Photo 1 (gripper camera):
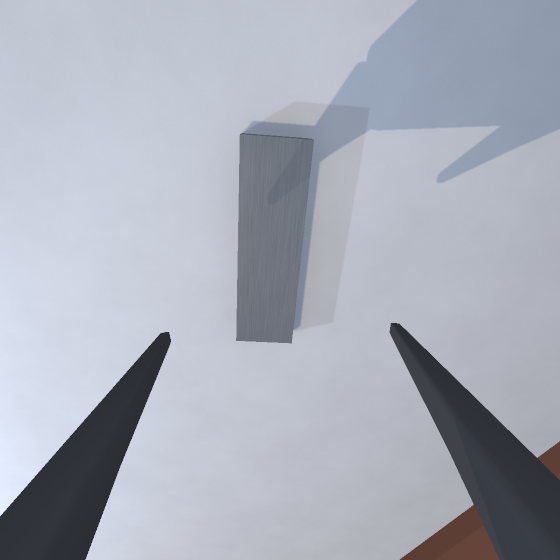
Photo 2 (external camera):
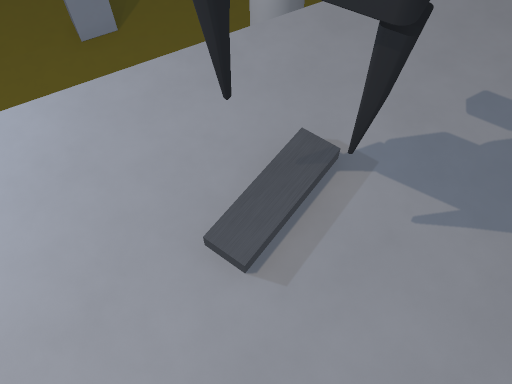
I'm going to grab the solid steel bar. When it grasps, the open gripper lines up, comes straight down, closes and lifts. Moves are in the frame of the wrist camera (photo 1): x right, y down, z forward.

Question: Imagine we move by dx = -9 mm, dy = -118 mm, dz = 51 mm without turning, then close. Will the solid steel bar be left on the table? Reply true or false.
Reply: true
